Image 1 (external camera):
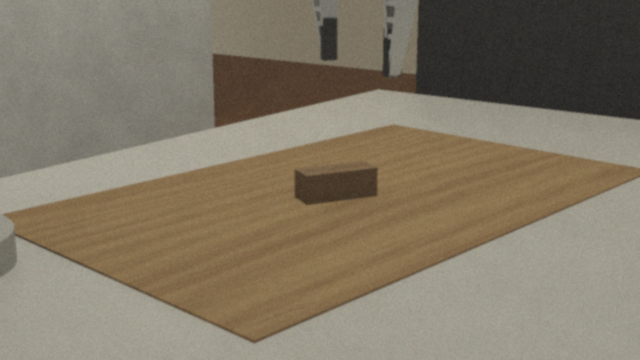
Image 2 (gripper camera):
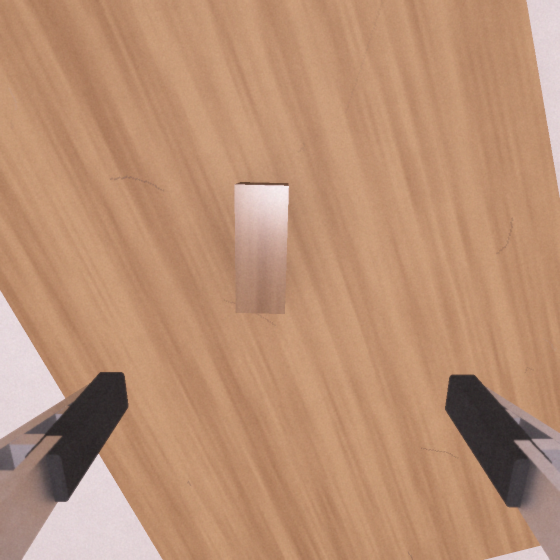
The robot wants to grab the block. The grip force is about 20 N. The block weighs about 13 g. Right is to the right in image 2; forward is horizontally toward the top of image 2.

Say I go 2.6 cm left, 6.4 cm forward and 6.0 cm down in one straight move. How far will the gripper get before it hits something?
All the way
